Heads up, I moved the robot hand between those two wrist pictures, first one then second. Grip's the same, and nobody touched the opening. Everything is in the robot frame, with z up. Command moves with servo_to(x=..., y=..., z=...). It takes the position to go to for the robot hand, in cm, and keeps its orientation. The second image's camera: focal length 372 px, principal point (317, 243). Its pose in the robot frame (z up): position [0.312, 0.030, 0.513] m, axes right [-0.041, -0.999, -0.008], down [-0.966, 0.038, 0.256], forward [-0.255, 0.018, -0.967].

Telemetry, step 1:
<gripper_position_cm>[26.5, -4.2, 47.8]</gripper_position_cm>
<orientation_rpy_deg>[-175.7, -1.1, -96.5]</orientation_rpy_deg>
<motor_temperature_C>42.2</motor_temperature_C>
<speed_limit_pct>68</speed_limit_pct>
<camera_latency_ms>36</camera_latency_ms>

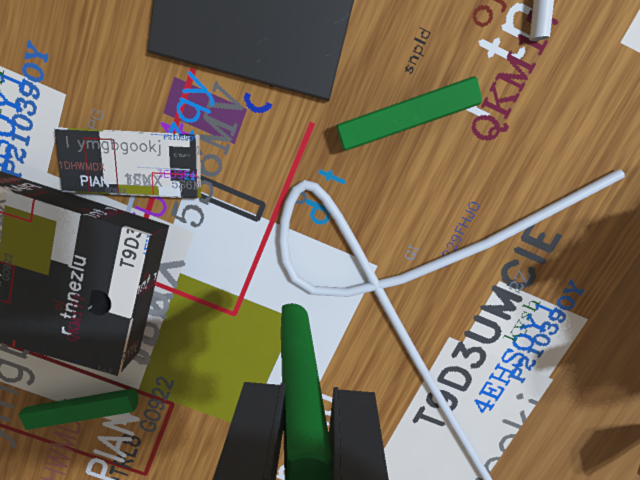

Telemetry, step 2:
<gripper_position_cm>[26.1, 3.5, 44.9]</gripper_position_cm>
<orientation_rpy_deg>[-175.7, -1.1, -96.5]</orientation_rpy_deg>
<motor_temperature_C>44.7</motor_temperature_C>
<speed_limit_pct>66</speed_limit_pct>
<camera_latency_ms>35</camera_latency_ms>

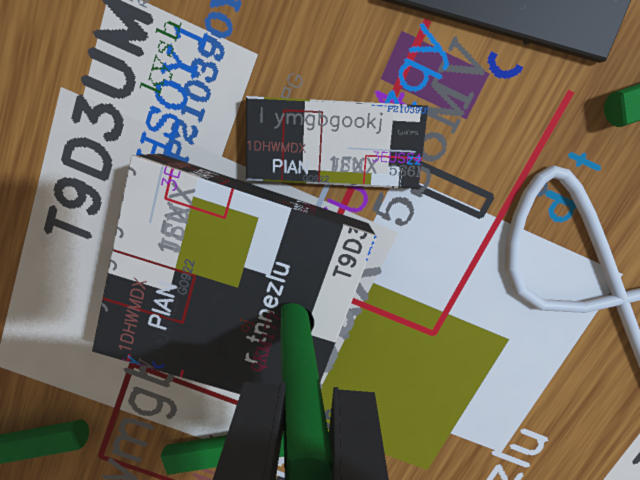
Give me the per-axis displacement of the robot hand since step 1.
[-0.4, 7.7, -2.9]
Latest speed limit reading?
66%
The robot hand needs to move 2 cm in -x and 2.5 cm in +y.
servo_to(x=24.1, y=6.0, z=44.9)
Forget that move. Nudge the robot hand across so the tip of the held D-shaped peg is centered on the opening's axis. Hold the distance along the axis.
servo_to(x=25.9, y=3.4, z=44.9)
